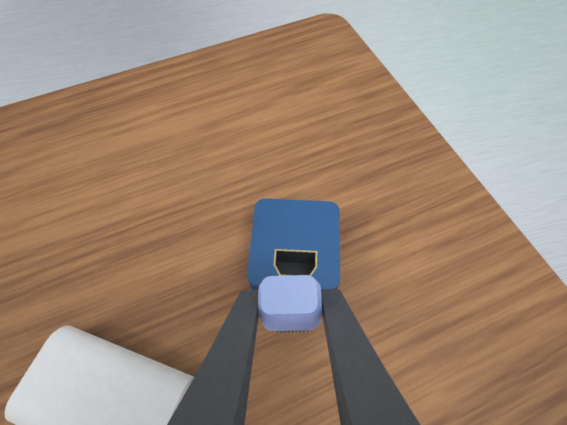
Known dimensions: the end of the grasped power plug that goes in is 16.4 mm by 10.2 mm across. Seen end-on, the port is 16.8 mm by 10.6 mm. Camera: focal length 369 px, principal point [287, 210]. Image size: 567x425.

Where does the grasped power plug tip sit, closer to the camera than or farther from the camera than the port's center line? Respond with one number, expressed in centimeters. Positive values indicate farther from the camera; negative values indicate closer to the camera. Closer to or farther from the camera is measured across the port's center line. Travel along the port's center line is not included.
-2.34
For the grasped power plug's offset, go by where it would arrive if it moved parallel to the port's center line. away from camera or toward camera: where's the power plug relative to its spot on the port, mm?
toward camera, 23.4 mm
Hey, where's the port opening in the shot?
[295, 263]
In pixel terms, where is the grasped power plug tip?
[292, 319]
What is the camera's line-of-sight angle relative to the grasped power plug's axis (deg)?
13
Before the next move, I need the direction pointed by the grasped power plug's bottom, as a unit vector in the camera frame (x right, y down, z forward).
[0.05, 0.48, 0.87]
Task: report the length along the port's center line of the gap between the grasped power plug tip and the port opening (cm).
0.15
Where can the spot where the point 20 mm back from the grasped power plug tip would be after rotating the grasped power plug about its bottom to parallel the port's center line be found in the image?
[292, 306]
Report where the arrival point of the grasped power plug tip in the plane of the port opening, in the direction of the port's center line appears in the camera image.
[292, 319]
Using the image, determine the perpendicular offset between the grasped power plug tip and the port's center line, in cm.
2.34
